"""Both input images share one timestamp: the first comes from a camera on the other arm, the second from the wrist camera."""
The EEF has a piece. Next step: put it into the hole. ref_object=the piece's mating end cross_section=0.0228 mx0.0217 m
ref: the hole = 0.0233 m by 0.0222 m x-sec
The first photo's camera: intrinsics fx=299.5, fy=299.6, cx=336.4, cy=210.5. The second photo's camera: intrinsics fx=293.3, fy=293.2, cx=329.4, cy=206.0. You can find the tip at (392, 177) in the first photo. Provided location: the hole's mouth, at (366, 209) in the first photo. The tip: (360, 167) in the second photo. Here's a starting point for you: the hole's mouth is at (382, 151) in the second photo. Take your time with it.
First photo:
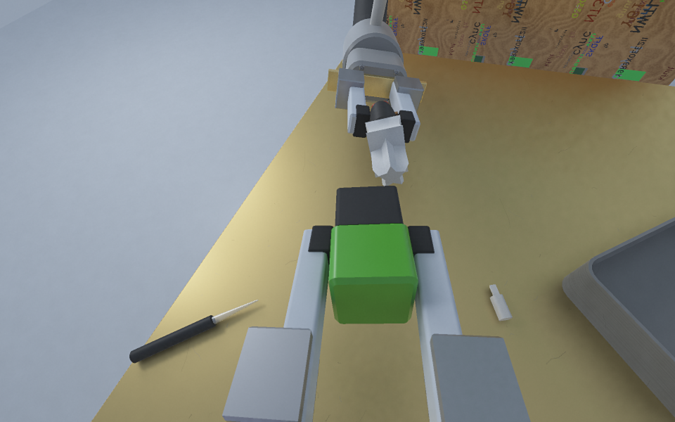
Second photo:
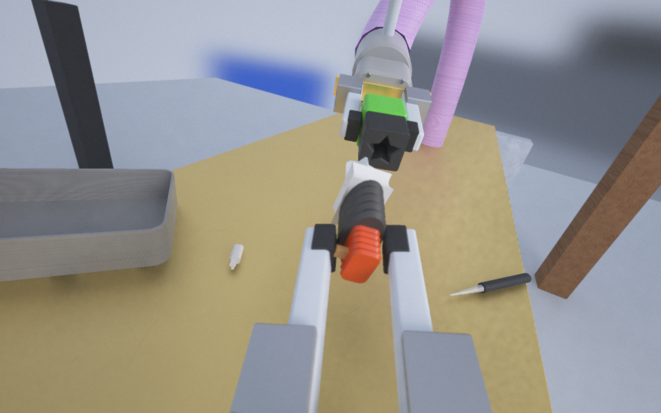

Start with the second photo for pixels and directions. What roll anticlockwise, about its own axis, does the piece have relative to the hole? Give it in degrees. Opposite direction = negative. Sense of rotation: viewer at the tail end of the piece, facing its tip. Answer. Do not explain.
-10
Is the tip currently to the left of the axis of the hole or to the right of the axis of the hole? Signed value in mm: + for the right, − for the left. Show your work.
Tip at (360, 167), hole at (382, 151)
Gap along the axis ≈ 27.2 mm
Pushed straight in, it lands at (360, 145)
Its miss has a component of 21.9 px to the left
Scale that way ≈ 1.34 px/mm
Offset = 21.9 / 1.34 = 16.3 mm
Final answer: -16.3
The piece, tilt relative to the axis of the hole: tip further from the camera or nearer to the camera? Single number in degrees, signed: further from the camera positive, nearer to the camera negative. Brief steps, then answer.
If it were straight, the piece would be seen about 35° from end-on
It's seen about 34° from end-on
Its tail end leans 35 - 34 = 1° nearer to the camera, so its tip points further from the camera
Final answer: 1
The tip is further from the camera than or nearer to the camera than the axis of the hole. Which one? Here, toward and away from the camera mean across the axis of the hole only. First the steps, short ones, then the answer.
The second photo: tip at (360, 167), hole at (382, 151)
The first photo: tip at (392, 177), hole at (366, 209)
Let g be the gap along the axis, d the offset away from the second photo's camera, and s the offset to the right in the second photo
s ≈ -16.3 mm
In the second photo it looks 8.9 mm out along the axis: 0.54 g + 0.84 d + 0.06 s = 8.9
In the first photo it looks 19.1 mm out along the axis: 0.68 g - 0.7 d + 0.22 s = 19.1
Solving: g = 27.4 mm, d = -5.8 mm
Final answer: Nearer
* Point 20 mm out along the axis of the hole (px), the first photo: (365, 187)
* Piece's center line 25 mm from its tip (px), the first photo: (388, 154)
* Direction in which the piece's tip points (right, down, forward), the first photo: [-0.03, 0.70, -0.72]
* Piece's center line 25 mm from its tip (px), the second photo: (360, 190)
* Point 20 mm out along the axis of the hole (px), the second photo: (384, 166)
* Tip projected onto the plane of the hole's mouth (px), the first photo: (397, 206)
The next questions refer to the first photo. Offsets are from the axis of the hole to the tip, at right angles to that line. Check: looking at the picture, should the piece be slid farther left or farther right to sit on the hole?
Farther left
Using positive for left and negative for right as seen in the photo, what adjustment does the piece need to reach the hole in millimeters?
+17.3 mm
